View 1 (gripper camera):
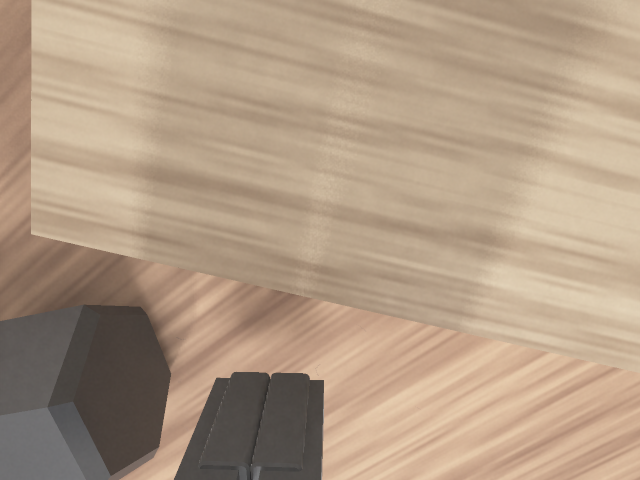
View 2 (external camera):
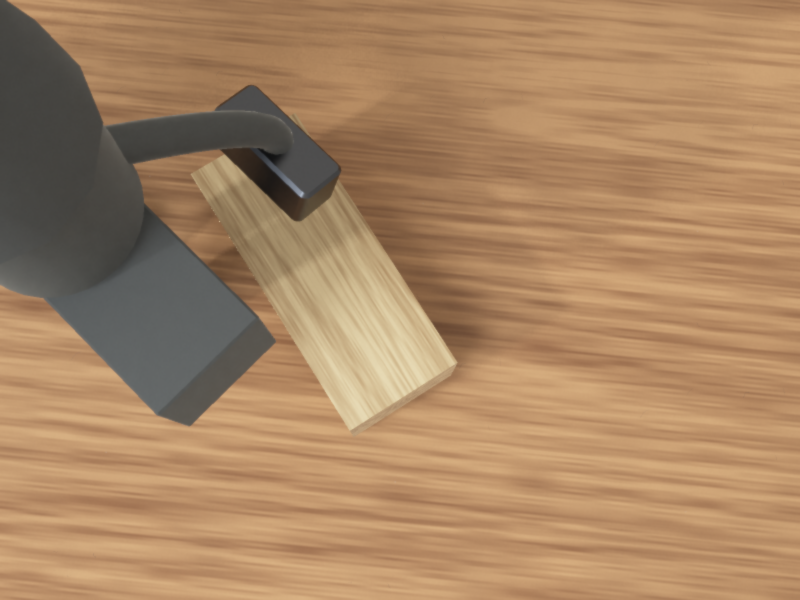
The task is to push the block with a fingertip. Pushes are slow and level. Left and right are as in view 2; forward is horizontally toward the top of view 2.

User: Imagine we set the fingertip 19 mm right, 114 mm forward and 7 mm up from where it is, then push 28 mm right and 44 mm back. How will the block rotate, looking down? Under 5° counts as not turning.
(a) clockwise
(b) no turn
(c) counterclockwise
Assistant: b
